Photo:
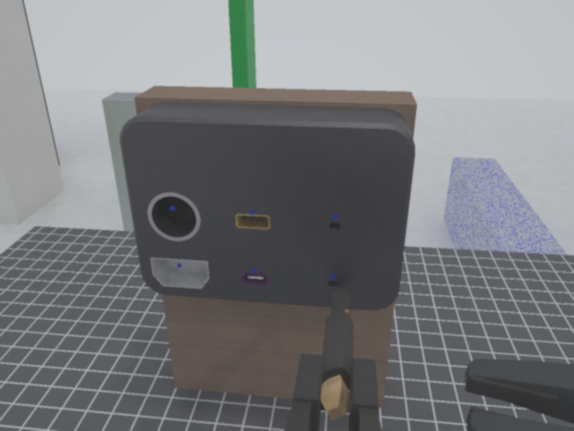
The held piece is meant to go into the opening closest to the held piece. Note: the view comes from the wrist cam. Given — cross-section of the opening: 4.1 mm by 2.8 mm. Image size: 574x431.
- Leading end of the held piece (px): [341, 290]
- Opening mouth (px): [332, 284]
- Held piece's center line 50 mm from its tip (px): [337, 358]
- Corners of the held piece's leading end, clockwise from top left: [336, 289], [344, 286], [346, 290], [338, 294]
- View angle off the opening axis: 34 degrees
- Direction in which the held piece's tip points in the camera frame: [0.13, -0.28, 0.95]
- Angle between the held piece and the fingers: 0 degrees
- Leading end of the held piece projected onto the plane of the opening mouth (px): [341, 288]
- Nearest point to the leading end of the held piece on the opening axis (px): [332, 285]
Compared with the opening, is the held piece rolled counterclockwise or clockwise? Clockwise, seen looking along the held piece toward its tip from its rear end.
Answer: Counterclockwise
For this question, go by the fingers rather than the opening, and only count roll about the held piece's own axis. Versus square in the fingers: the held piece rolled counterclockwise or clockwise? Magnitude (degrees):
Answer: Hard to tell from this view: probably between 6 degrees counterclockwise and 38 degrees counterclockwise. I'd look again from closer, or from another side.
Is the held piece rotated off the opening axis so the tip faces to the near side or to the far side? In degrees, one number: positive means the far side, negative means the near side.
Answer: 10
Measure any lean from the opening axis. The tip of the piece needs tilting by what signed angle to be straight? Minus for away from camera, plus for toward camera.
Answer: +10°
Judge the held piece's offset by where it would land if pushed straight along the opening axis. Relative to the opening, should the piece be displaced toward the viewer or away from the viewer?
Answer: Toward the viewer
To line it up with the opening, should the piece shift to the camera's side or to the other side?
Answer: the camera's side
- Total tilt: 10 degrees
